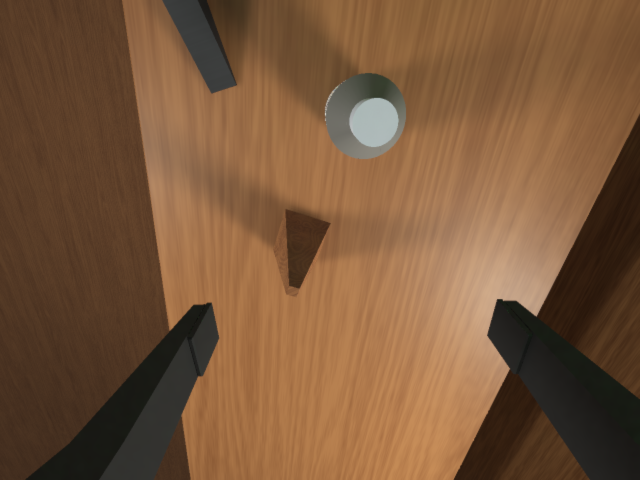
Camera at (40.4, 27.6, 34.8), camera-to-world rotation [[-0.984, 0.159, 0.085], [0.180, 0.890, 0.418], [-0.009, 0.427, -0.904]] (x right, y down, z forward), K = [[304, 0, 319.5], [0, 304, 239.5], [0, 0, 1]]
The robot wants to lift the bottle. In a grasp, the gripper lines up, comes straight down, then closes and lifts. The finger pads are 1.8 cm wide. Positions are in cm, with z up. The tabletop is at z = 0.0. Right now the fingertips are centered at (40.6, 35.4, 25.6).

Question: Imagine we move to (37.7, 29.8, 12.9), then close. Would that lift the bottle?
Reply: Yes.

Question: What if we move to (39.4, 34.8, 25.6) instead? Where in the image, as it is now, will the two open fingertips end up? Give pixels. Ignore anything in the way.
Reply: (240, 302) and (524, 298)

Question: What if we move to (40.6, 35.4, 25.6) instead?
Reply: (216, 320) and (491, 317)
